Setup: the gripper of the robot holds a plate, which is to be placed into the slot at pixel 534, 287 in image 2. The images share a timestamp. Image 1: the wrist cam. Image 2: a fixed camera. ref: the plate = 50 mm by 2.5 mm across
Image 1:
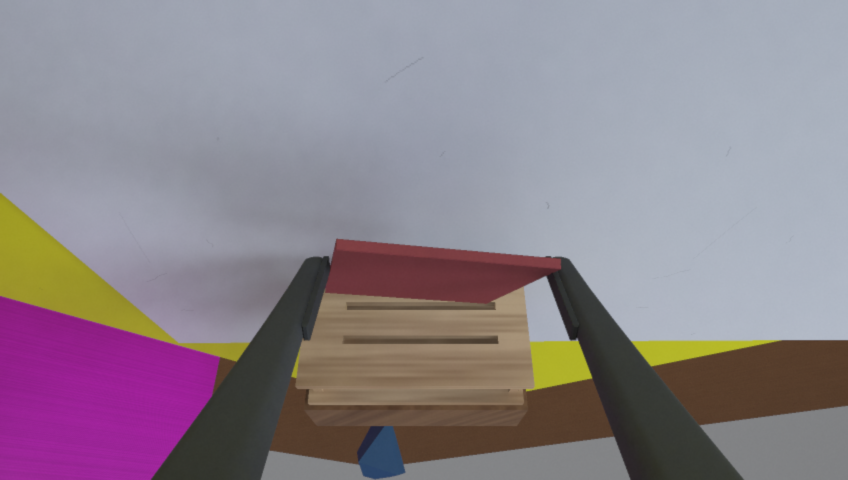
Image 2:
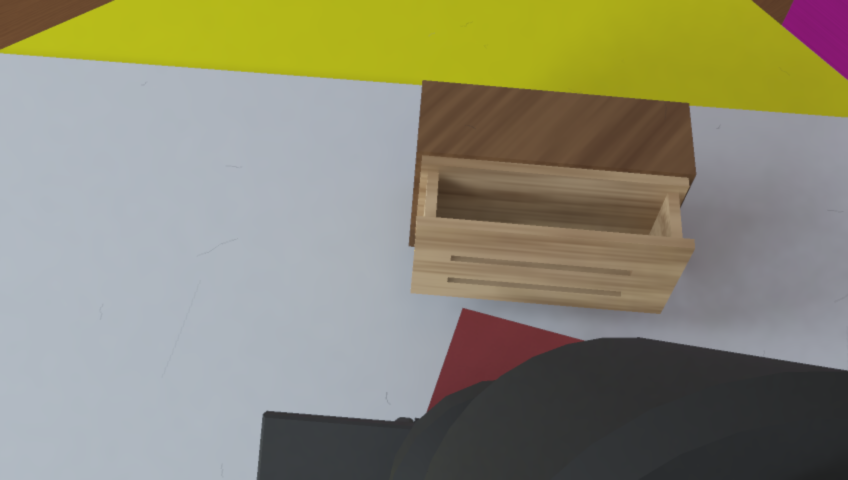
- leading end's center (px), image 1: (408, 294)
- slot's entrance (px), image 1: (420, 306)
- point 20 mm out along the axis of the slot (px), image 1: (420, 279)
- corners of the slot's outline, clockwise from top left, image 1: (346, 302), (495, 302), (495, 309), (345, 309)
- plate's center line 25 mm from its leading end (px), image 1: (426, 278)
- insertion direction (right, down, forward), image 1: [0.00, 0.52, 0.85]
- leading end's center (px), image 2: (549, 333)
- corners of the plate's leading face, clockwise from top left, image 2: (462, 307), (640, 354), (638, 360), (461, 313)
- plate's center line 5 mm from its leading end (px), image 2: (546, 346)
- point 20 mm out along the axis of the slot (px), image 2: (534, 349)
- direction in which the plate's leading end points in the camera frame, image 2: [0.26, -0.63, 0.73]
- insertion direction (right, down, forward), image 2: [0.06, -0.84, 0.54]
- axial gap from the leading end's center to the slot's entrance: 17 mm
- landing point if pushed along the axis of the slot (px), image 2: (549, 281)
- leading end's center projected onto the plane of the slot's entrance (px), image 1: (409, 316)
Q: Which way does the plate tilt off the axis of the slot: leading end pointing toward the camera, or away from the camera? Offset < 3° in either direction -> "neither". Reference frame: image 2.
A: away
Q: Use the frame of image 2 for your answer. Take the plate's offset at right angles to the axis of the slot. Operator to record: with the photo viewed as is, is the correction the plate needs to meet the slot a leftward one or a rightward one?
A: Leftward
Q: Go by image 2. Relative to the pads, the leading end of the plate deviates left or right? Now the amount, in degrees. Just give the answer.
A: right, 13°
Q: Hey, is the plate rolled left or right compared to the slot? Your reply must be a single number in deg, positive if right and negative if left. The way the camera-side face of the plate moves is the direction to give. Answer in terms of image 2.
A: 0
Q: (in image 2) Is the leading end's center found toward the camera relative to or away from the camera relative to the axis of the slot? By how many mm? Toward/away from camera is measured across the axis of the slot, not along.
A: toward, 3 mm
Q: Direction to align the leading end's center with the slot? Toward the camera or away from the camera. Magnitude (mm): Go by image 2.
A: away, 3 mm
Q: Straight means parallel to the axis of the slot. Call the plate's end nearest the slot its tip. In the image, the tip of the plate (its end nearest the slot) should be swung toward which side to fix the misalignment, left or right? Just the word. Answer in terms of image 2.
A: left
